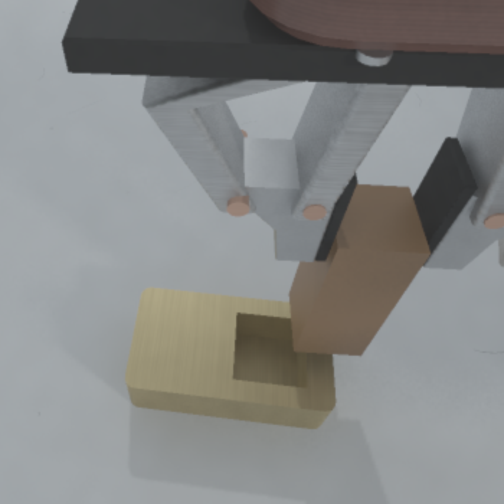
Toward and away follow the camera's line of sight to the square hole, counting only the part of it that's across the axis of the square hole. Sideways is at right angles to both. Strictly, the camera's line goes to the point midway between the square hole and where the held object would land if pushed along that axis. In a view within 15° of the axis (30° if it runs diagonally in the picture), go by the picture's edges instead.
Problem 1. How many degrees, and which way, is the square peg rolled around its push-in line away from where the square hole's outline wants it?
3.3° counterclockwise.
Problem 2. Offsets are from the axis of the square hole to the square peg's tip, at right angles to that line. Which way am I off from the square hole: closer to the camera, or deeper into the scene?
Deeper into the scene.
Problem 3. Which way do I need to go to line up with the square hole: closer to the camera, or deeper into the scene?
Closer to the camera.
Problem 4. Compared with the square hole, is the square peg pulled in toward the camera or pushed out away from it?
Pushed out
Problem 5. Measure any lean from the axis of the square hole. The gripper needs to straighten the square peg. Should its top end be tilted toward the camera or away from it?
toward
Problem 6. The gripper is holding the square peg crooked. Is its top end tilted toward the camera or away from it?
away
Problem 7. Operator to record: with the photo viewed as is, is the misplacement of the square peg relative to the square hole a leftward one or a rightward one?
Rightward
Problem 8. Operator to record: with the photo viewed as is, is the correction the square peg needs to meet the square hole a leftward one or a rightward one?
Leftward
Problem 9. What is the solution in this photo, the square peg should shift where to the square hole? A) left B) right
A
